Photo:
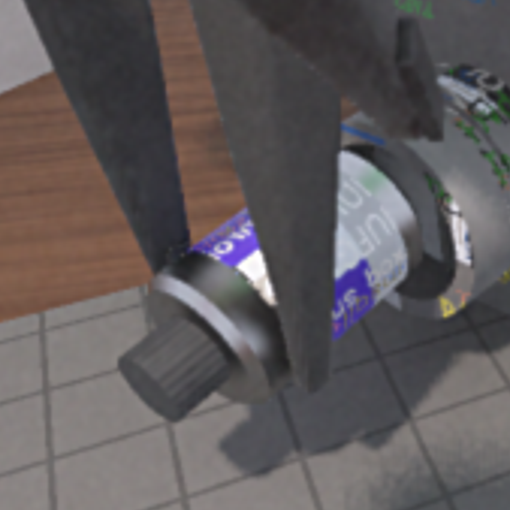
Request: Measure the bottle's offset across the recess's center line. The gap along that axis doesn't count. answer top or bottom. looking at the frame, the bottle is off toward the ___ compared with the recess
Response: top
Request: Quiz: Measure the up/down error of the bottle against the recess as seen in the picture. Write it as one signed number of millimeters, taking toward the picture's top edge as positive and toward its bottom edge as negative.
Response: +5.0 mm
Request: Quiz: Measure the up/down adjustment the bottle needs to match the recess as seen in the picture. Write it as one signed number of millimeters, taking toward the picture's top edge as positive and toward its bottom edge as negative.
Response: -5.0 mm
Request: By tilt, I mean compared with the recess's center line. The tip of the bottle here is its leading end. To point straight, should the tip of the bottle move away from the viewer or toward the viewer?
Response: away
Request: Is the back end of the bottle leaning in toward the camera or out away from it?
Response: away
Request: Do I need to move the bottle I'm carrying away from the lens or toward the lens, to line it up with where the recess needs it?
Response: I need to move it away from the lens.
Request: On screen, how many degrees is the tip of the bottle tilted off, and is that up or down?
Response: 6°, up
